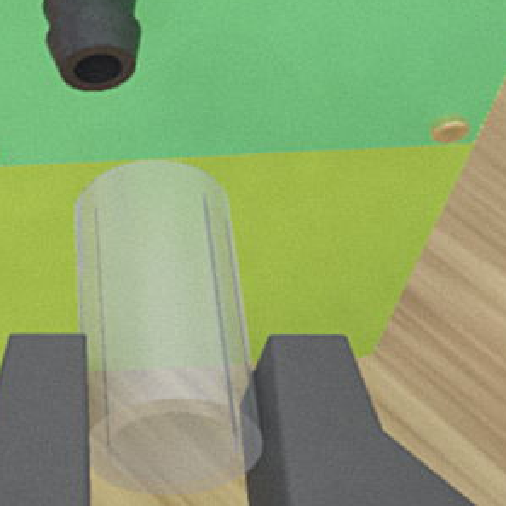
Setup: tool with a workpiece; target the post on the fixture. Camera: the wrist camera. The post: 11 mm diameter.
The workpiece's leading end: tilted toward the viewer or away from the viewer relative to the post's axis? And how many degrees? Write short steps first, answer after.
Leading end at [151, 210]
20 mm back along its center line: [166, 373]
If it were straight, that would be at [177, 391]
The difference has a component of 15.6 px toward the viewer
At about 4.54 px/mm, that's 15.6 / 4.54 = 3.4 mm
Its tail end leans asin(3.4 / 20) = 10° that way, so its leading end points away from the viewer
=> Away, 10°
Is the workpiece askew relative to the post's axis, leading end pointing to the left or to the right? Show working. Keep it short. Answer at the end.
Leading end at [151, 210]
20 mm back along its center line: [166, 373]
If it were straight, that would be at [177, 391]
The difference has a component of 9.7 px to the left
At about 10.8 px/mm, that's 9.7 / 10.8 = 0.9 mm
Its tail end leans asin(0.9 / 20) = 3° that way, so its leading end points to the right
=> Right
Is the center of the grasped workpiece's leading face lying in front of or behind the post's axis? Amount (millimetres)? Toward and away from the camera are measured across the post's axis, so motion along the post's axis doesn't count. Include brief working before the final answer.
Leading end at [151, 210], post at [97, 69]
Gap along the axis ≈ 19.6 mm
Pushed straight on, it lands at [128, 60]
Its miss has a component of 4.3 px toward the viewer
Scale that way ≈ 5.47 px/mm
Offset = 4.3 / 5.47 = 0.8 mm
=> In front, 0.8 mm
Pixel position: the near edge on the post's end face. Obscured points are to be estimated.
[94, 45]
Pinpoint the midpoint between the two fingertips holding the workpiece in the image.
[167, 373]
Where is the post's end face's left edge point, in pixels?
[59, 74]
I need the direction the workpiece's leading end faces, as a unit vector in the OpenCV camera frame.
[0.01, -0.69, 0.72]
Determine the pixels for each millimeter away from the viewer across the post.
5.4
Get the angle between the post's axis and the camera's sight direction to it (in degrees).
53°
